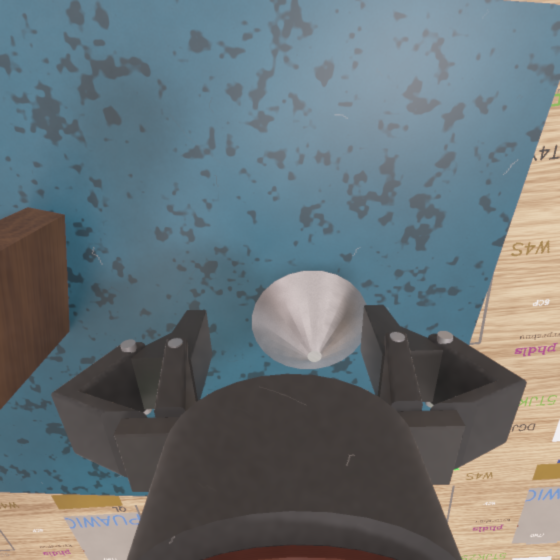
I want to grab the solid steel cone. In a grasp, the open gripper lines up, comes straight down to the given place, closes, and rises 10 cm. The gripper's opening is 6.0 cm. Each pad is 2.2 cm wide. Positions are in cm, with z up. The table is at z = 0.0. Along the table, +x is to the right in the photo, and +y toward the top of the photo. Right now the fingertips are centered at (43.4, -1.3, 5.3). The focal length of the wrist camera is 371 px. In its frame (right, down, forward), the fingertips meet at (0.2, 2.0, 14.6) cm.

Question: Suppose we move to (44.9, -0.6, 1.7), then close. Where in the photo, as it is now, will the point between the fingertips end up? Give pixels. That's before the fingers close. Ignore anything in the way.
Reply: (315, 275)

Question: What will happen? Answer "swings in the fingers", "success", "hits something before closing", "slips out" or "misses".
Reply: misses

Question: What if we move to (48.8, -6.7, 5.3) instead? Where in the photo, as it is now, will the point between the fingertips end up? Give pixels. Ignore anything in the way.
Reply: (401, 429)

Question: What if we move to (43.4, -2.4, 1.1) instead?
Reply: (284, 302)
